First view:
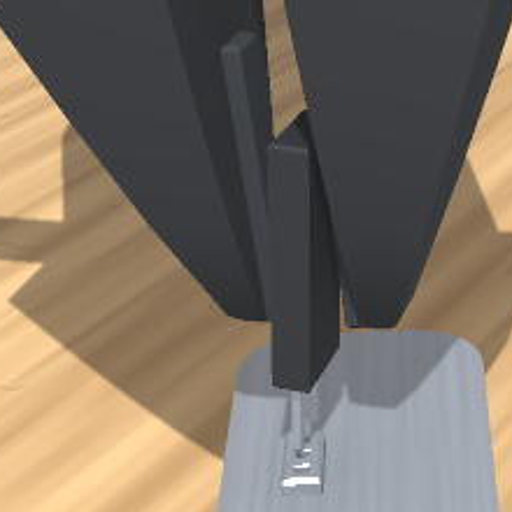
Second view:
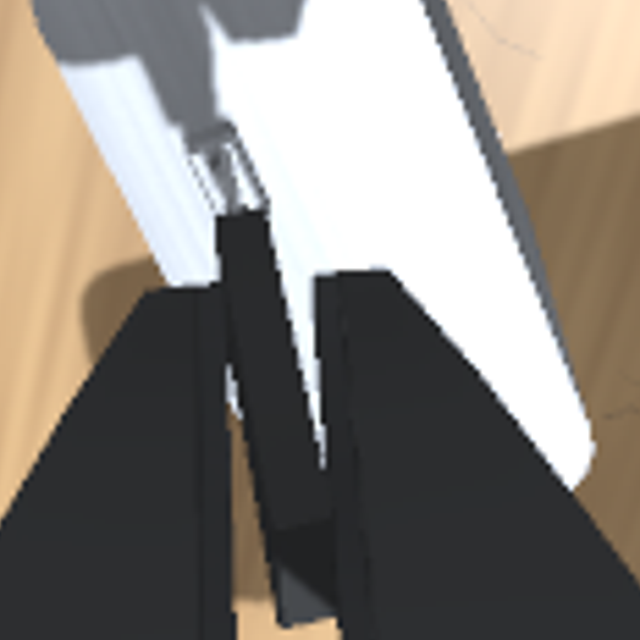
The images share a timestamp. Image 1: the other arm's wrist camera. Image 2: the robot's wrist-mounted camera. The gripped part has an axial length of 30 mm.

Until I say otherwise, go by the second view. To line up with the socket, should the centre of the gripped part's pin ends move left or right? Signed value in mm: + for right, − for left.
0
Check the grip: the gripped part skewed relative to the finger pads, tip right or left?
left
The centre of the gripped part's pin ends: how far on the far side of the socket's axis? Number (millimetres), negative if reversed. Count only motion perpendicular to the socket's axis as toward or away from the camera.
-2
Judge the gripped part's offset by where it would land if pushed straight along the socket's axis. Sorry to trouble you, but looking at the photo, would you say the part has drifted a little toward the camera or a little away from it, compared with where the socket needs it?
toward
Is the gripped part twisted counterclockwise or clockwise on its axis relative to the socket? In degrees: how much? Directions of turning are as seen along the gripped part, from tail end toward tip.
clockwise, 17 degrees
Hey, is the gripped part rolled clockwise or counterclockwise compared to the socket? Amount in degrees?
clockwise, 17 degrees
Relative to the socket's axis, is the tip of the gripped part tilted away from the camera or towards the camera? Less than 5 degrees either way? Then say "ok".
ok
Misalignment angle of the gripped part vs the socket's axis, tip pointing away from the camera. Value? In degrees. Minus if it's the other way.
1
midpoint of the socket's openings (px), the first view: (302, 453)
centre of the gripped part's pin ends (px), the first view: (306, 432)
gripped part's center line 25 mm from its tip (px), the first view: (305, 182)
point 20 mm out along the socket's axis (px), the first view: (279, 259)
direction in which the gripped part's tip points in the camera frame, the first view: [-0.07, 0.79, 0.60]
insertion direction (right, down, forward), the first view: [0.02, 0.79, 0.61]
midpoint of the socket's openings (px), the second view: (228, 188)
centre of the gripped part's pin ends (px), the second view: (226, 180)
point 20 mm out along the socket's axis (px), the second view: (250, 440)
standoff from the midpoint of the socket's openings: 1 mm
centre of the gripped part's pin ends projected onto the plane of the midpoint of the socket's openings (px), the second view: (225, 168)
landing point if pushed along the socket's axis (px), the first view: (307, 442)
